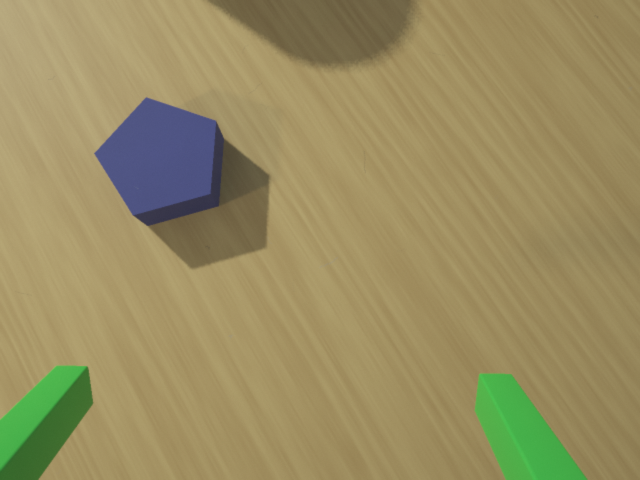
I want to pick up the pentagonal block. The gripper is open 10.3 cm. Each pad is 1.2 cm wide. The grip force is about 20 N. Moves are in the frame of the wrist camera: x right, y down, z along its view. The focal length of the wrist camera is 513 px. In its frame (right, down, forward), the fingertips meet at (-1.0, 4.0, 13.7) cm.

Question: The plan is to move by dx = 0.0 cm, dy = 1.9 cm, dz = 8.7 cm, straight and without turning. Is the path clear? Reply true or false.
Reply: true
